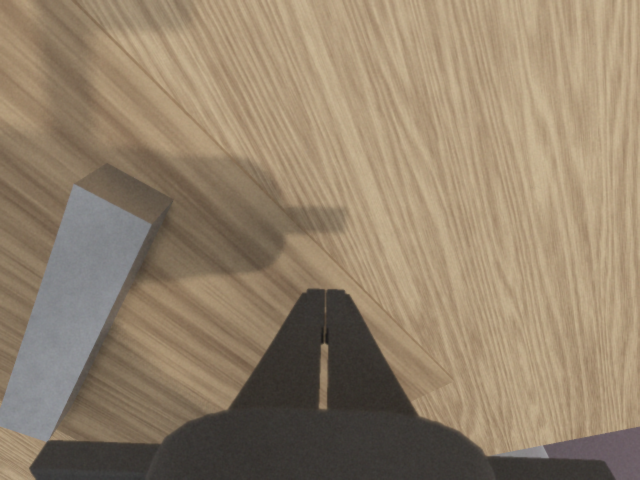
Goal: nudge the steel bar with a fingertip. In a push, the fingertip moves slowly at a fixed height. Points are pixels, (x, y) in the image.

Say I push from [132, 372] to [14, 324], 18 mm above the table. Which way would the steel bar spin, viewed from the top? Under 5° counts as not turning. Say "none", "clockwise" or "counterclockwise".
clockwise
